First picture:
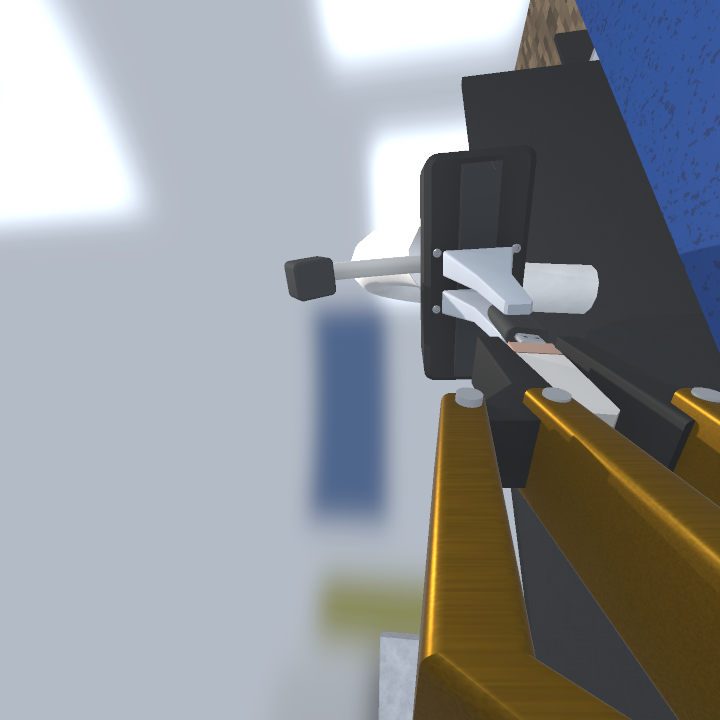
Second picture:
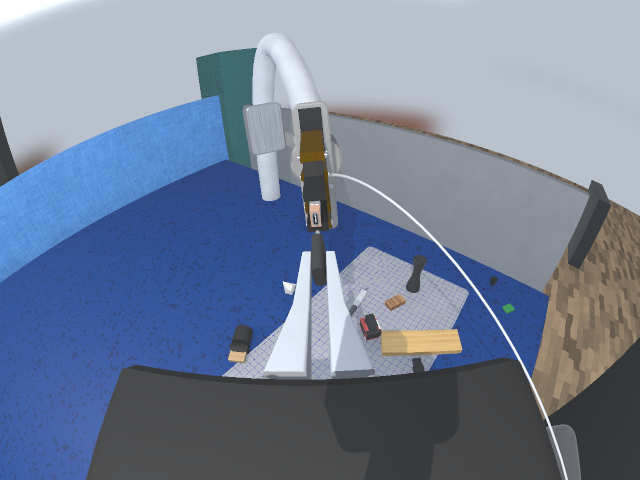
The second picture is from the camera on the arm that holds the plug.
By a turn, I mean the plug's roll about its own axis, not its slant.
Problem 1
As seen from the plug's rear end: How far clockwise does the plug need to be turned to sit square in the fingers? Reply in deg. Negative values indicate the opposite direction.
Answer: 9.2
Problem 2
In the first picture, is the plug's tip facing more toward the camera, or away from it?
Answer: toward
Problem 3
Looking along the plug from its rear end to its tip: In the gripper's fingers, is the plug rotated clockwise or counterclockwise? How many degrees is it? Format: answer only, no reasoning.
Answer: 9.2° counterclockwise
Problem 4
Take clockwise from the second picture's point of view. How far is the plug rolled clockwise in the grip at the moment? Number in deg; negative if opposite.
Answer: -9.2
